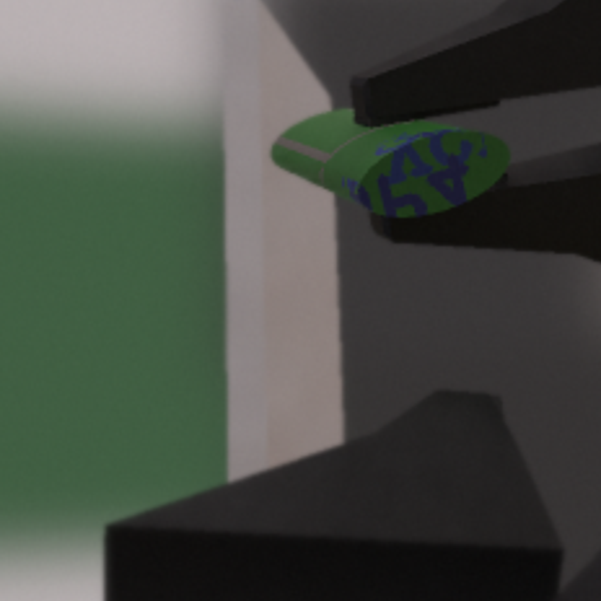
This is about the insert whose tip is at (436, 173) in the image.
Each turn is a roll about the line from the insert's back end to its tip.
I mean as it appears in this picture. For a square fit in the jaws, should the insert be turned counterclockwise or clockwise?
clockwise
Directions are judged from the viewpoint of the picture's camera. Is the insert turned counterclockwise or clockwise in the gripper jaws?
counterclockwise
